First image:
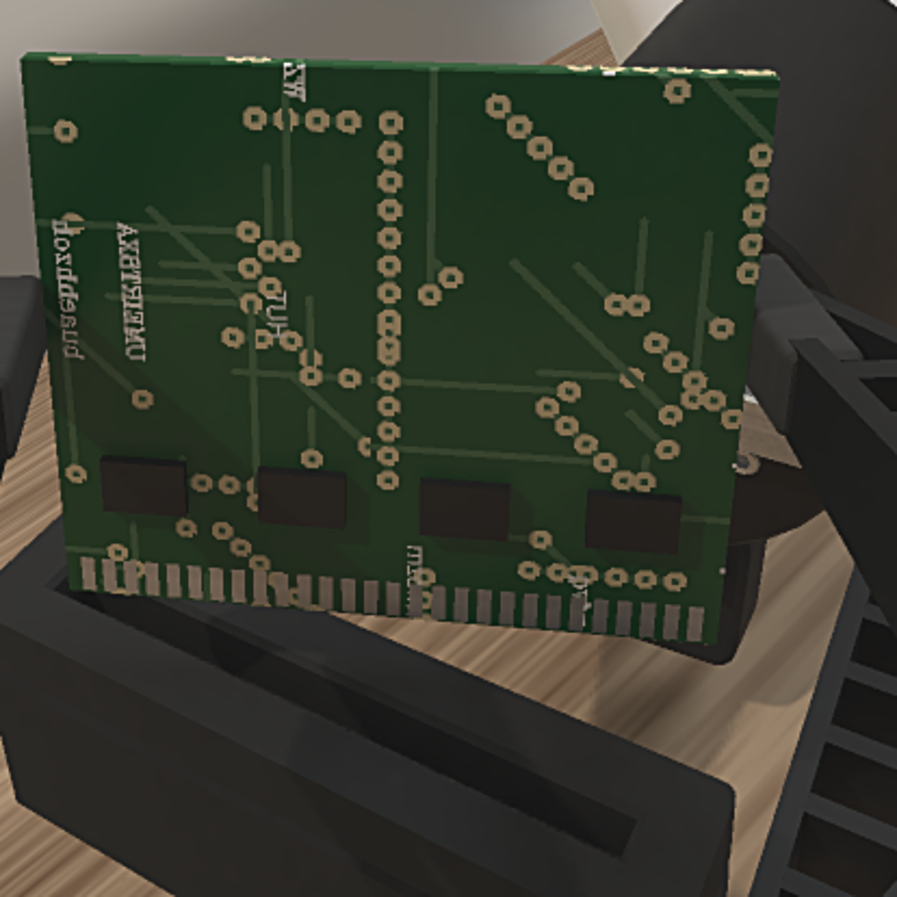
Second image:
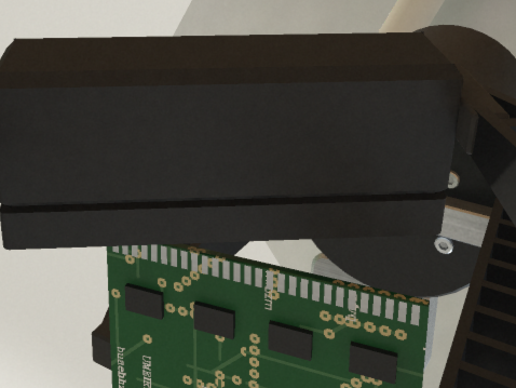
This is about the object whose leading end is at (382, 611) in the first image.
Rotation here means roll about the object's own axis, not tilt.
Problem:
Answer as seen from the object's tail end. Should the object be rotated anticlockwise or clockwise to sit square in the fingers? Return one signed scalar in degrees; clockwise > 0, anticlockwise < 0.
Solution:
-10
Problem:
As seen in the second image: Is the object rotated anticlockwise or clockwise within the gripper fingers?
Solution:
Anticlockwise
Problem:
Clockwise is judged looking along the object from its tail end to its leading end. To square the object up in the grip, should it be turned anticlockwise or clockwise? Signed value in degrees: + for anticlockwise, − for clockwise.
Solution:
10
